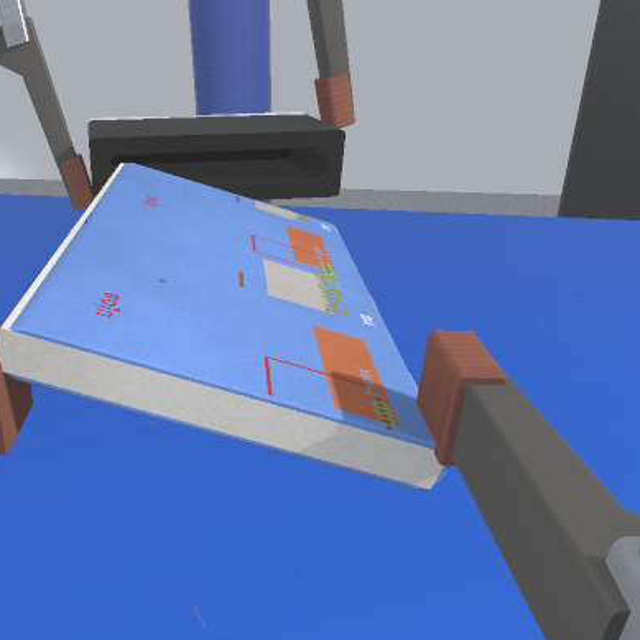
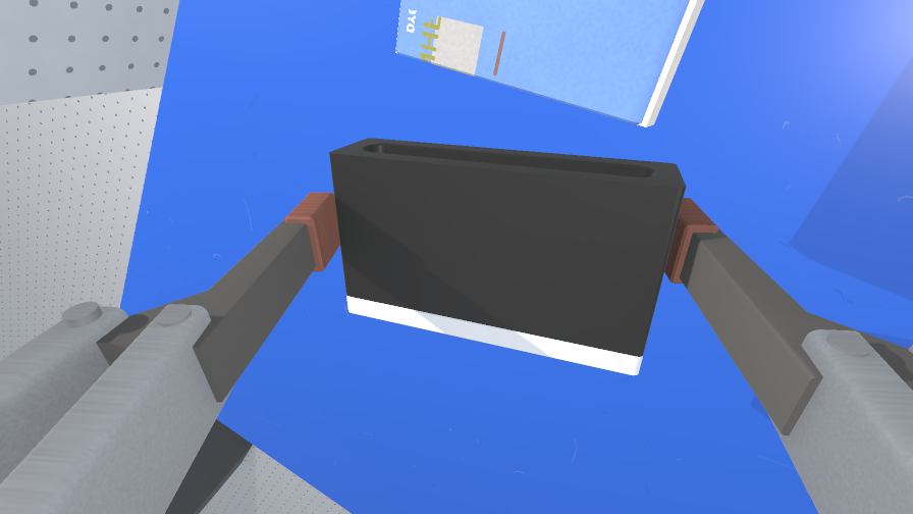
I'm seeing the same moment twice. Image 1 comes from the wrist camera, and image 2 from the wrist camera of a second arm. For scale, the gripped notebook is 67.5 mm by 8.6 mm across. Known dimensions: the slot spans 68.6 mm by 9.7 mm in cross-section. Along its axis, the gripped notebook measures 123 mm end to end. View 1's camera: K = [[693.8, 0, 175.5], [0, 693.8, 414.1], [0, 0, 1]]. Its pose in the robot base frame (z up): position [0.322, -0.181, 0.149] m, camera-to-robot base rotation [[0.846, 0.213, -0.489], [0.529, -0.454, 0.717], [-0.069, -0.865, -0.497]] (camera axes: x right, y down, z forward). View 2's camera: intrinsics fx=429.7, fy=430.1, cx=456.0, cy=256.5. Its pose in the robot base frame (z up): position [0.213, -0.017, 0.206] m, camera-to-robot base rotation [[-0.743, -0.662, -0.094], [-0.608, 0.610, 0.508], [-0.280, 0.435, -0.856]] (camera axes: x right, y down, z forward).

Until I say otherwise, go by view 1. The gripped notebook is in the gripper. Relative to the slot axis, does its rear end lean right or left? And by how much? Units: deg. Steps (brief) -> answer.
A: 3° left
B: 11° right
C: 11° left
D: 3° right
Tip at [228, 207]
50 mm back along its center line: [228, 258]
If it were straight, that would be at [267, 258]
The difference has a component of 38.7 px left
At about 4.18 px/mm, that's 38.7 / 4.18 = 9.3 mm
Its rear end leans asin(9.3 / 50) = 11° that way, so its tip points right
=> C

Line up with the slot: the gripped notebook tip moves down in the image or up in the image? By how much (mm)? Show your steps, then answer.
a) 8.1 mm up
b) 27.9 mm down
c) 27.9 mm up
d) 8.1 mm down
Tip at [228, 207], slot at [219, 168]
Gap along the axis ≈ 15.6 mm
Pushed straight in, it lands at [219, 195]
Its miss has a component of 26.8 px down in the image
Scale that way ≈ 3.3 px/mm
Offset = 26.8 / 3.3 = 8.1 mm
=> a

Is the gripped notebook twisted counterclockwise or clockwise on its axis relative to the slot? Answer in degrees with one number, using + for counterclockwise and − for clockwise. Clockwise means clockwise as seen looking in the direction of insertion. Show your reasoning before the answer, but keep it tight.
Across its tip, its midline runs from [120, 174] to [333, 239]
Matched to the slot, that would run from [117, 207] to [341, 207]
So it's rolled about 16° clockwise
=> -16

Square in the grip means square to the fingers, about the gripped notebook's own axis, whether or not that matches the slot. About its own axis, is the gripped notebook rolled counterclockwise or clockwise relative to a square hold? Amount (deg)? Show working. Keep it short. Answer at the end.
Across its tip, its midline runs from [120, 174] to [333, 239]
Square in the fingers, that would run from [117, 207] to [341, 207]
So it's rolled about 16° clockwise
=> Clockwise, 16°
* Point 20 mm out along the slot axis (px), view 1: [231, 182]
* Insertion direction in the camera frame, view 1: [-0.12, -0.50, 0.86]
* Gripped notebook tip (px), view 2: [507, 83]
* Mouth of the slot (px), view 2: [496, 158]
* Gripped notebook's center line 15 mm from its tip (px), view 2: [524, 11]
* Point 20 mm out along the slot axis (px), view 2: [500, 64]
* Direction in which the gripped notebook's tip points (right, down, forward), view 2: [-0.18, 0.85, 0.49]
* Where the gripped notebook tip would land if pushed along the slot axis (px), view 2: [503, 150]

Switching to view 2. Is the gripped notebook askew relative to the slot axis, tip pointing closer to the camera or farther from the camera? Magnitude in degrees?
Farther, 3°

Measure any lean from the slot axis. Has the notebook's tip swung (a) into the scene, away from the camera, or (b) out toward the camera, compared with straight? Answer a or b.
a
